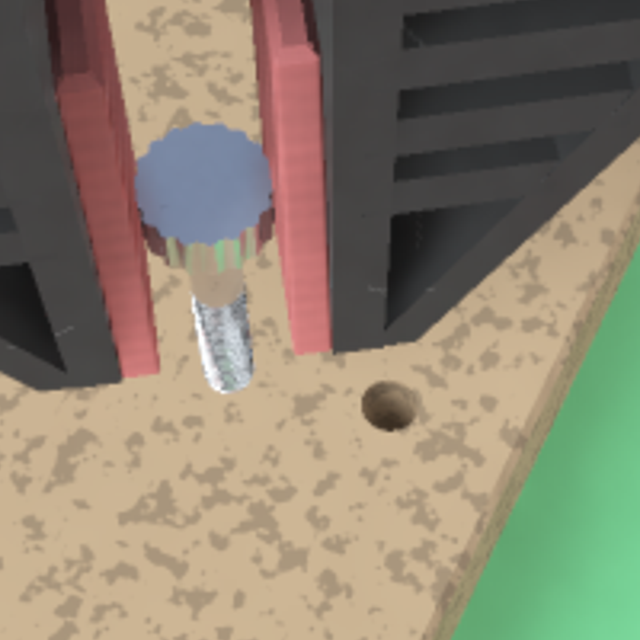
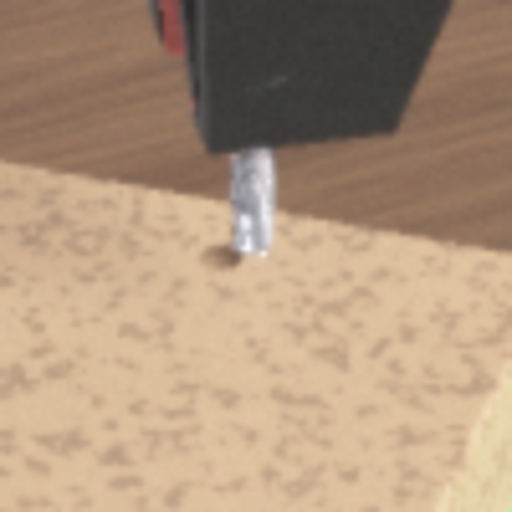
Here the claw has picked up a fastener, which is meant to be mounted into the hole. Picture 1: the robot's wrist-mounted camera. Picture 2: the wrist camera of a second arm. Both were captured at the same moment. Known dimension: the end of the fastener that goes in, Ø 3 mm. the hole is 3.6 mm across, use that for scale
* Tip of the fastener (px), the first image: (229, 371)
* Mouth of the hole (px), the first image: (389, 405)
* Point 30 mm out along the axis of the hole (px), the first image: (426, 124)
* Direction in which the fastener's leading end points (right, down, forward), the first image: [0.02, 0.37, 0.93]
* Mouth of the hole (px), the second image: (220, 257)
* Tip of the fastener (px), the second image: (252, 245)
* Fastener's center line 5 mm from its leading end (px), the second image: (253, 188)
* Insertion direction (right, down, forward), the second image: [0.04, 0.86, 0.51]
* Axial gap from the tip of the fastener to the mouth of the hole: 7.1 mm
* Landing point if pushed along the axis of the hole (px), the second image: (252, 326)
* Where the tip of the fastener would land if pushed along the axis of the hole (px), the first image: (230, 426)

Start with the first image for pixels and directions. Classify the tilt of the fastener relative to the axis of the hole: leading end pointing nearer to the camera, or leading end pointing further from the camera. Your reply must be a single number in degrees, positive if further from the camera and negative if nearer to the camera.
+0.7

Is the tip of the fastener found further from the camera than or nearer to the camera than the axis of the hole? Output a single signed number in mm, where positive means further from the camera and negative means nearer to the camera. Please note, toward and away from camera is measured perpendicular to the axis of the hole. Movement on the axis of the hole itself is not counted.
-2.0

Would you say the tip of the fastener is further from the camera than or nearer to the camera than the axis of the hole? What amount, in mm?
2.0 mm nearer

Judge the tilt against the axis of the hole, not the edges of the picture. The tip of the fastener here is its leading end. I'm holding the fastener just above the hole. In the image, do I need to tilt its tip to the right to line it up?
No

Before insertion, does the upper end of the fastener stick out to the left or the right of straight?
left

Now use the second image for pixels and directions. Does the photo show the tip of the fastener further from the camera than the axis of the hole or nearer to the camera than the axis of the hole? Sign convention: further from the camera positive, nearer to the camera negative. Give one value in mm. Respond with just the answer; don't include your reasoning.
-9.7

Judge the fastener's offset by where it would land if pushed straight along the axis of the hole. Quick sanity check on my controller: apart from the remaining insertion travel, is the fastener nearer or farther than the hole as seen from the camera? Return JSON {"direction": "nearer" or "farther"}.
{"direction": "nearer"}
